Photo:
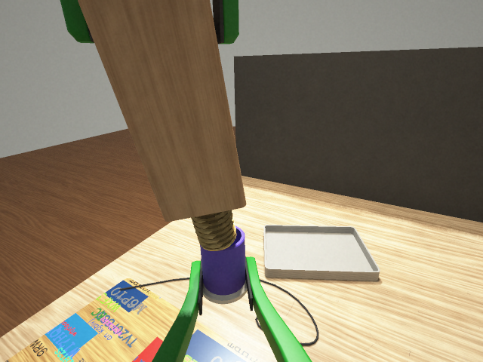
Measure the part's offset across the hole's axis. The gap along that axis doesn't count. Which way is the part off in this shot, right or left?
It's off to the left.
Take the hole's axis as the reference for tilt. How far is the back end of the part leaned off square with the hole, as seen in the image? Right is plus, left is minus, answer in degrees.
-9°
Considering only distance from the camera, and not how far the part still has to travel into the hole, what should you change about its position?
Move it farther from the camera
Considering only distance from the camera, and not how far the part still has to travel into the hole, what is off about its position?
It is too close to the camera
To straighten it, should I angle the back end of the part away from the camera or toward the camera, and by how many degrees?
Away from the camera, 7 degrees
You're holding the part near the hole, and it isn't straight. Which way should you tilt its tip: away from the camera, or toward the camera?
toward
